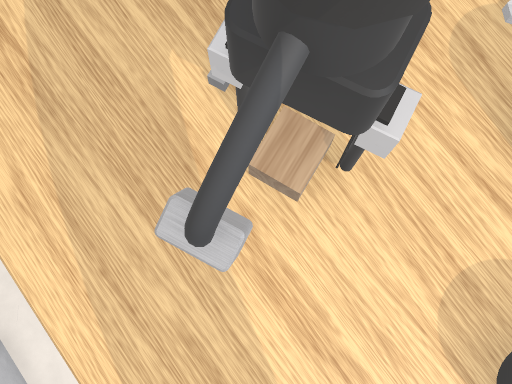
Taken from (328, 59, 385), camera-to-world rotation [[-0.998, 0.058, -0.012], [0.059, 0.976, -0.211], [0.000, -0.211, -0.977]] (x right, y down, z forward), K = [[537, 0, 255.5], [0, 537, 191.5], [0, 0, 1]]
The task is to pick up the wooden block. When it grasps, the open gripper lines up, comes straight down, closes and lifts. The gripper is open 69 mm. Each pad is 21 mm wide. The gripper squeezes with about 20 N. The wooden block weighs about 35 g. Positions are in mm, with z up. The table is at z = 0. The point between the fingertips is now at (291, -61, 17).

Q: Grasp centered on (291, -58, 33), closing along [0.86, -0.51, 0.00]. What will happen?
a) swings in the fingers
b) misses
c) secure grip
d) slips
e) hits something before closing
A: b
